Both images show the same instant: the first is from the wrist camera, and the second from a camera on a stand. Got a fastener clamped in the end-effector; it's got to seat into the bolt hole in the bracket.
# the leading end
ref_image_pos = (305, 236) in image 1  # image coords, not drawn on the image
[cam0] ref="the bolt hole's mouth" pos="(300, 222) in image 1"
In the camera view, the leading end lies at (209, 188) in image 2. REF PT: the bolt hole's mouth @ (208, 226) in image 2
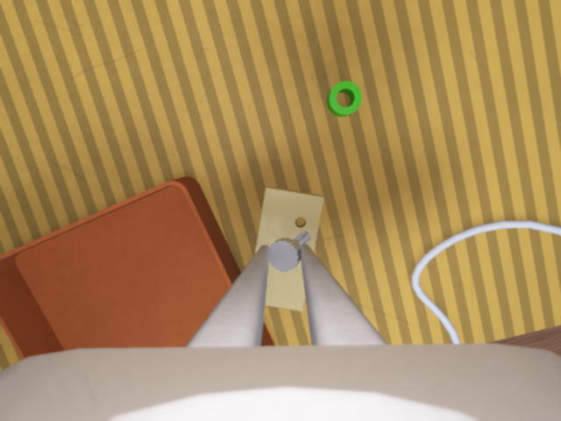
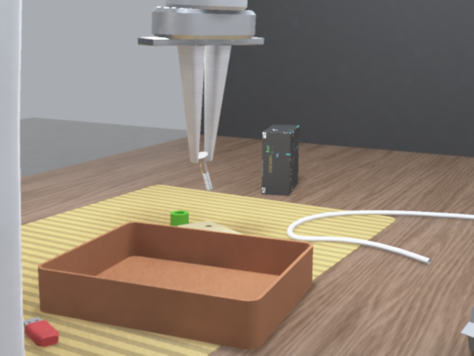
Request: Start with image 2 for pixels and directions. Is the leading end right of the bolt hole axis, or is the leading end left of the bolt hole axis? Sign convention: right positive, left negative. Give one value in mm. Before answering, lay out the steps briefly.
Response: Leading end at (209, 188), bolt hole at (208, 226)
Gap along the axis ≈ 36.5 mm
Pushed straight in, it lands at (209, 226)
Its miss has a component of 0.9 px right
Scale that way ≈ 1.04 px/mm
Offset = 0.9 / 1.04 = 0.9 mm
So: 0.9
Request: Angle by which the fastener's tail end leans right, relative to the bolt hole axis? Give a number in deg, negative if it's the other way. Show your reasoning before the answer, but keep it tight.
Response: Leading end at (209, 188)
30 mm back along its center line: (202, 160)
If it were straight, that would be at (209, 157)
The difference has a component of 7.2 px left
At about 1.07 px/mm, that's 7.2 / 1.07 = 6.7 mm
Its tail end leans asin(6.7 / 30) = 13° that way, so its leading end points right
So: -13
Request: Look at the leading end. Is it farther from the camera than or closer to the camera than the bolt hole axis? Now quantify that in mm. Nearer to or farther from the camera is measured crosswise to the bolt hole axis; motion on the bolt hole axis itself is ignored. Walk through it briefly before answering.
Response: Leading end at (209, 188), bolt hole at (208, 226)
Gap along the axis ≈ 36.5 mm
Pushed straight in, it lands at (209, 226)
Its miss has a component of 0.1 px farther from the camera
Scale that way ≈ 0.28 px/mm
Offset = 0.1 / 0.28 = 0.4 mm
So: farther, 0.4 mm
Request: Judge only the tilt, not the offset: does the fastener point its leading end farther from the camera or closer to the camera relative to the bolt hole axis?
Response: farther
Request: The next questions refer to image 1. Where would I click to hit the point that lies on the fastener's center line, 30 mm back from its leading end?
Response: (287, 252)
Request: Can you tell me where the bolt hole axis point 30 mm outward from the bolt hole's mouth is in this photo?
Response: (303, 233)
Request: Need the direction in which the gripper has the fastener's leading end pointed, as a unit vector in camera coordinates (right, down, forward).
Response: [0.34, -0.18, 0.92]
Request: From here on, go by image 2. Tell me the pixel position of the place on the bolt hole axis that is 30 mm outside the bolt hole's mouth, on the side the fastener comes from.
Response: (208, 195)
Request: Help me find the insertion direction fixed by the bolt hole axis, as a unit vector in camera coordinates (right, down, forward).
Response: [-0.01, 0.98, 0.21]
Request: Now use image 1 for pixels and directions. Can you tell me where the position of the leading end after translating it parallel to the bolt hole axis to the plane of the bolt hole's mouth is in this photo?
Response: (301, 222)
